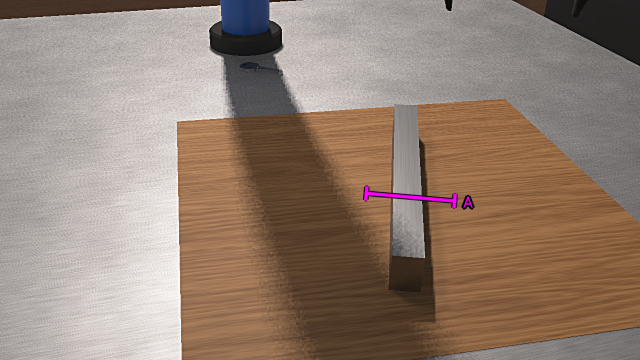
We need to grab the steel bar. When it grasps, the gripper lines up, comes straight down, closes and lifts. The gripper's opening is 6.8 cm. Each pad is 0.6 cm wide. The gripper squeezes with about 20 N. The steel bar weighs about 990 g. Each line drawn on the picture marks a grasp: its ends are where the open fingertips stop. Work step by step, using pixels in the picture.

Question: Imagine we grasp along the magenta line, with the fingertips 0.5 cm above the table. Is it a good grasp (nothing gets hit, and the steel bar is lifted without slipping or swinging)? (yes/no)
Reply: Open fingertips: (366, 193) and (454, 200)
Way in: clear.
The fingers overlap it by 2.3 cm from their tips.
Width at the pads: 2.0 cm
Once gripped, the pads press on it head-on.
Weight: about 990 g
Center of mass: (405, 181), 0.8 cm horizontally from the middle of where it's gripped
The pads can hold that.
Answer: yes
